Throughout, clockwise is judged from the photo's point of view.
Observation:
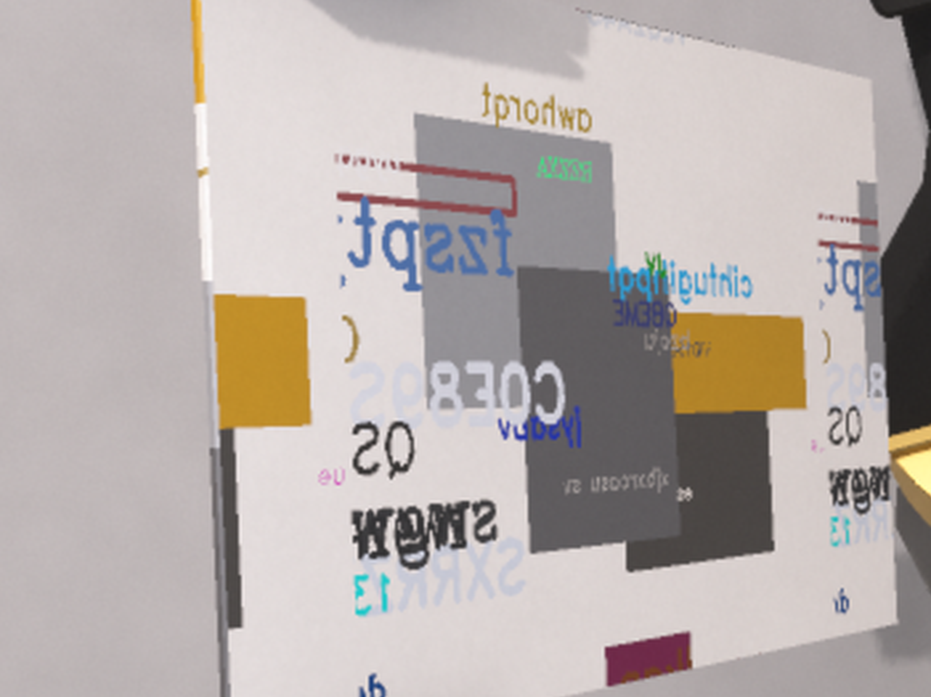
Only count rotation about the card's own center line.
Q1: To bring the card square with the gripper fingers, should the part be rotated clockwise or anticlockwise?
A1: clockwise
